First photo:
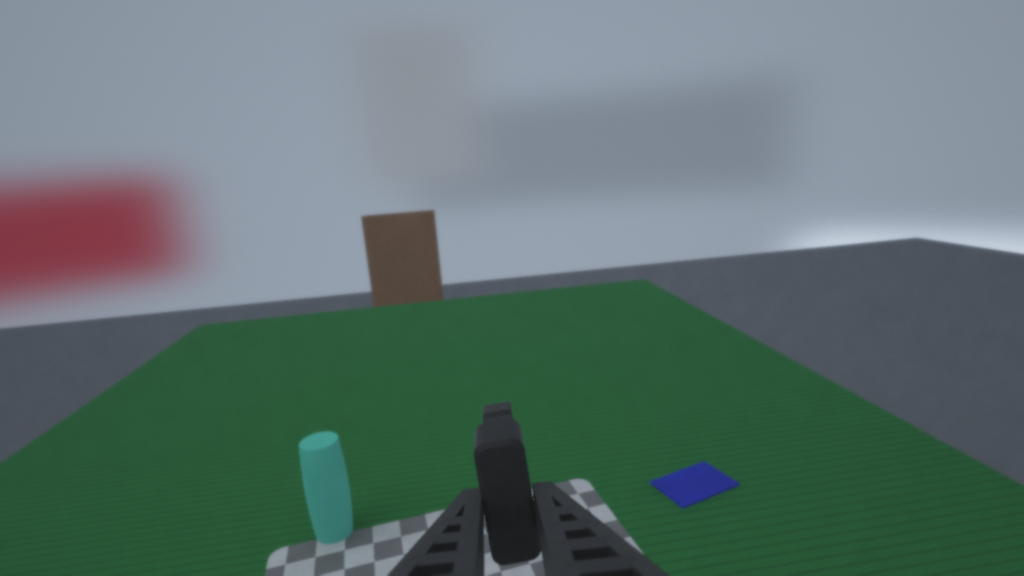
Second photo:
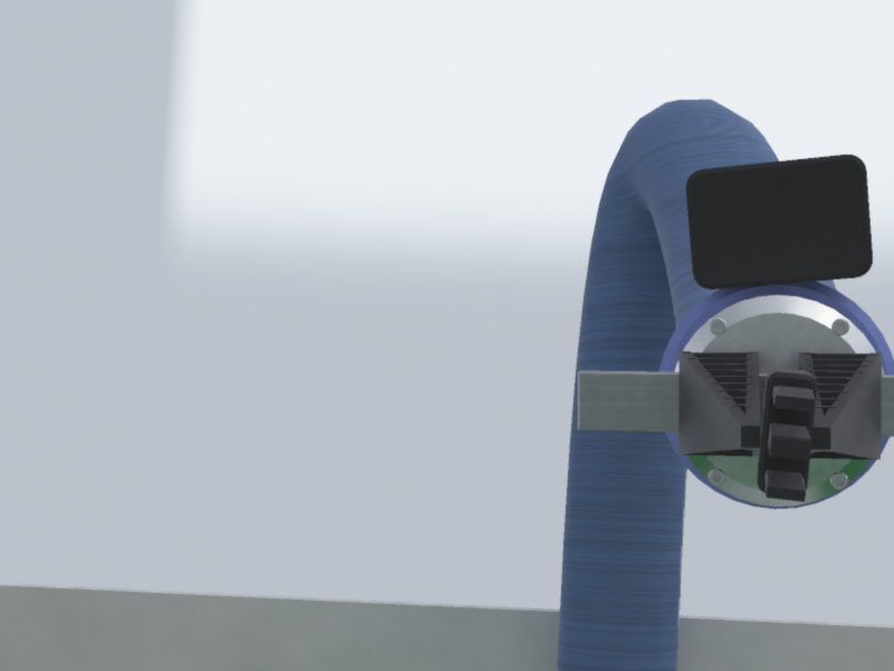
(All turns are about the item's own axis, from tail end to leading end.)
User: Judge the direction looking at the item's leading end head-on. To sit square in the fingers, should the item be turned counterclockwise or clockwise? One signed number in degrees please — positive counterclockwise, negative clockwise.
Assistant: 5
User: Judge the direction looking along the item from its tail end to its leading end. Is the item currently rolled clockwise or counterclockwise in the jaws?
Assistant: Counterclockwise
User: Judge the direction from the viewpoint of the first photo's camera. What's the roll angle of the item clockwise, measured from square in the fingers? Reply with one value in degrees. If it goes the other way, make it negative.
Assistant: -5
